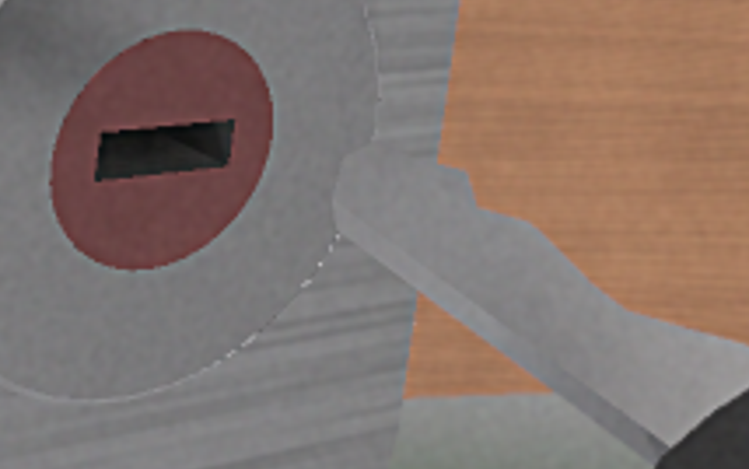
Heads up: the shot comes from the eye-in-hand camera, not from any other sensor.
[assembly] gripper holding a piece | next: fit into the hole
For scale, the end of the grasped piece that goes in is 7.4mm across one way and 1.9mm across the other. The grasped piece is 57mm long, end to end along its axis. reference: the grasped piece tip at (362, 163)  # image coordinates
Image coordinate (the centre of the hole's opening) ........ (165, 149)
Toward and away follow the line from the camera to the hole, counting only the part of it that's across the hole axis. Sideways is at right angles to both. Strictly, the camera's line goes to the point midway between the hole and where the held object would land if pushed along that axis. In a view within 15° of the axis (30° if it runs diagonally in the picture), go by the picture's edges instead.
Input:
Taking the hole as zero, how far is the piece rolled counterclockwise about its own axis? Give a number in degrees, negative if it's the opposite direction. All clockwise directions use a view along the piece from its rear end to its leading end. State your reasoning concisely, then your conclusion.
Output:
Across its leading end, its midline runs from (344, 171) to (379, 154)
Matched to the hole, that would run from (345, 165) to (378, 161)
So it's rolled about 21° counterclockwise
=> 21

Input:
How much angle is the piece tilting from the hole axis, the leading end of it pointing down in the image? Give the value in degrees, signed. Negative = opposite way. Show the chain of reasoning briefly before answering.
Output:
Leading end at (362, 163)
30 mm back along its center line: (711, 409)
If it were straight, that would be at (727, 331)
The difference has a component of 77.1 px down in the image
At about 22.05 px/mm, that's 77.1 / 22.05 = 3.5 mm
Its rear end leans asin(3.5 / 30) = 7° that way, so its leading end points up in the image
=> -7

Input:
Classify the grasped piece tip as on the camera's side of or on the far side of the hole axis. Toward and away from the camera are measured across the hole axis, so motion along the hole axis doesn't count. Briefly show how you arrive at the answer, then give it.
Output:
Leading end at (362, 163), hole at (165, 149)
Gap along the axis ≈ 6.4 mm
Pushed straight in, it lands at (297, 133)
Its miss has a component of 107.2 px away from the camera
Scale that way ≈ 14.35 px/mm
Offset = 107.2 / 14.35 = 7.5 mm
=> far side
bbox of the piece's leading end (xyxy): [343, 140, 380, 186]
